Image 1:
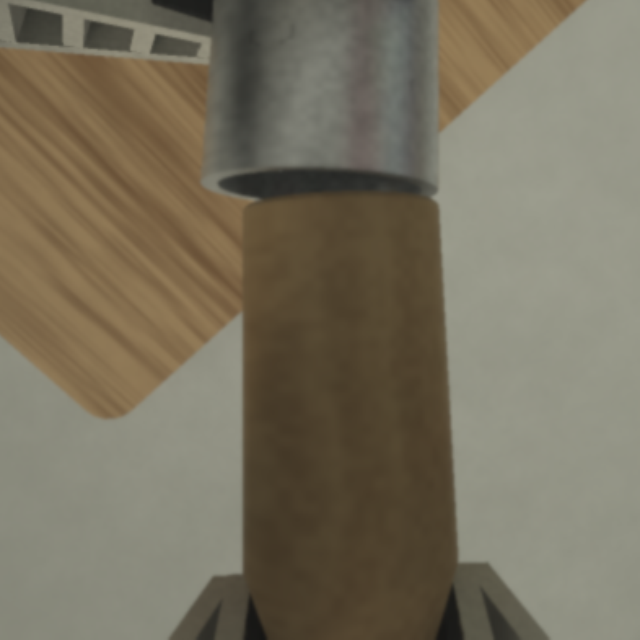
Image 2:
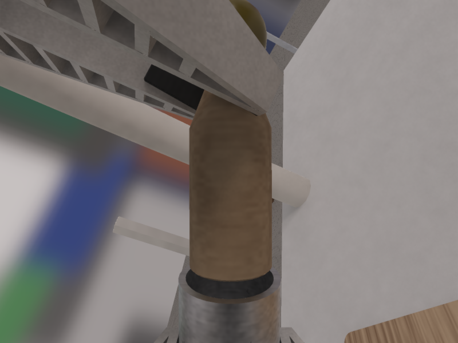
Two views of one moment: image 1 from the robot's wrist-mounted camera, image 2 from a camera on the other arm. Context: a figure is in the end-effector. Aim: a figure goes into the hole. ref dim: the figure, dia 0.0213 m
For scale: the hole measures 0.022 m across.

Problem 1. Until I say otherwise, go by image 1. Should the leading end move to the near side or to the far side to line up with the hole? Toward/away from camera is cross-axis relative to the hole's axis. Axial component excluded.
Near side
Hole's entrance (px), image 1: [320, 189]
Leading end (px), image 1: [341, 205]
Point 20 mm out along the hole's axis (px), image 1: [313, 382]
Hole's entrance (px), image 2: [229, 275]
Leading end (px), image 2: [230, 265]
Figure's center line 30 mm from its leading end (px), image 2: [230, 150]
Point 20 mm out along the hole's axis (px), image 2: [230, 196]
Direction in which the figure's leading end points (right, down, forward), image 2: [0.00, 1.00, 0.00]
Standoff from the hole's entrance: 1.5 mm
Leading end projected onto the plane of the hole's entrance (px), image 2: [230, 270]
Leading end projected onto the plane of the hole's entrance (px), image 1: [341, 191]
